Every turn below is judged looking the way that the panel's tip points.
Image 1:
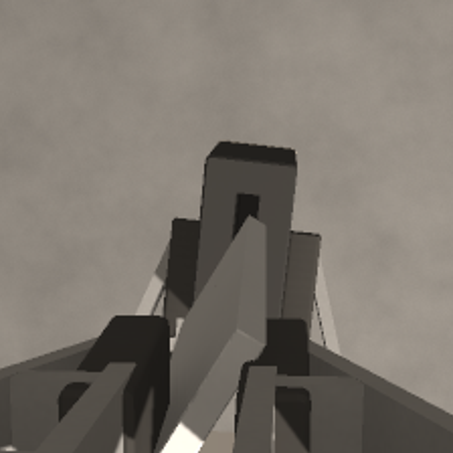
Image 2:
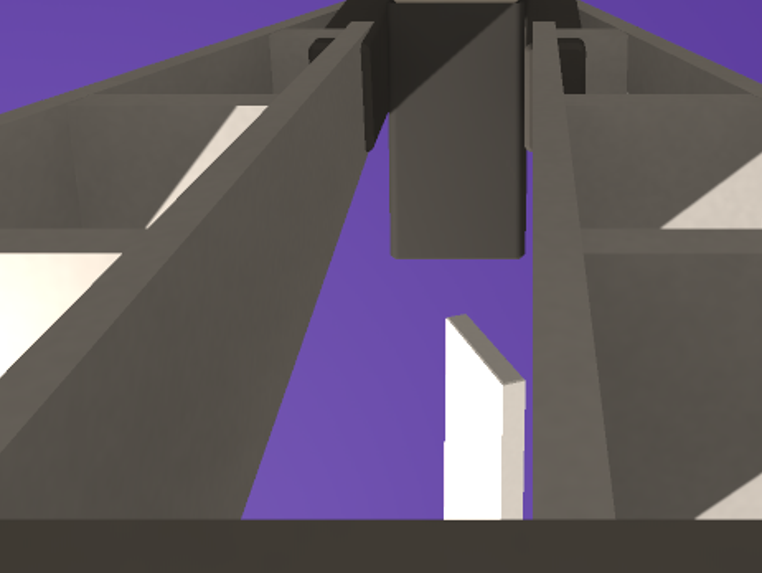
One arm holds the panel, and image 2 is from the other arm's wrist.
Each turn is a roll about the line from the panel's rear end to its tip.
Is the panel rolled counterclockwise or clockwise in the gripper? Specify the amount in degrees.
Clockwise, 31 degrees
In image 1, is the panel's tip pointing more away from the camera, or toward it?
Away
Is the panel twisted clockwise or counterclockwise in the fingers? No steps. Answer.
Clockwise
